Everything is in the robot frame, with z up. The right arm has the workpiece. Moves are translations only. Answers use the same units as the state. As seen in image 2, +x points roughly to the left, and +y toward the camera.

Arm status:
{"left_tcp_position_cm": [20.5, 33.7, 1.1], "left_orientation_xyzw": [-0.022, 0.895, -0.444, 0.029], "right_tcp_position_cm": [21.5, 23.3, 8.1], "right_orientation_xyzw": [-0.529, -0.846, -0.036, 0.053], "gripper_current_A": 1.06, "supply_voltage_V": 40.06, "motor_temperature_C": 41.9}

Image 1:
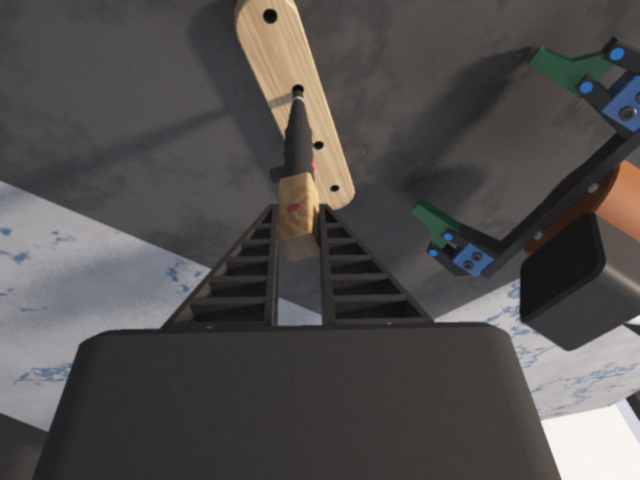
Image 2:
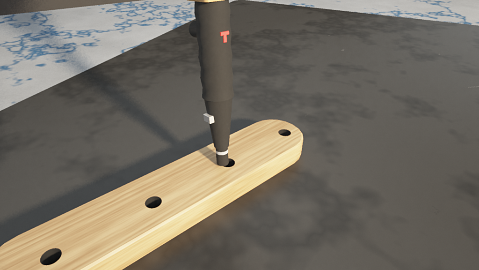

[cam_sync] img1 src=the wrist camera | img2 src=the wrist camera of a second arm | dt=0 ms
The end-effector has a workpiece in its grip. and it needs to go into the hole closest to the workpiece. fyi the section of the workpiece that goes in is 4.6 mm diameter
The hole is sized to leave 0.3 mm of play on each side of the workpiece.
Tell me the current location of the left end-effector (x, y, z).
[20.5, 33.7, 1.1]
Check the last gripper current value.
1.06 A
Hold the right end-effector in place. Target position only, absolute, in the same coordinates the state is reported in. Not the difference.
[21.5, 23.3, 8.1]
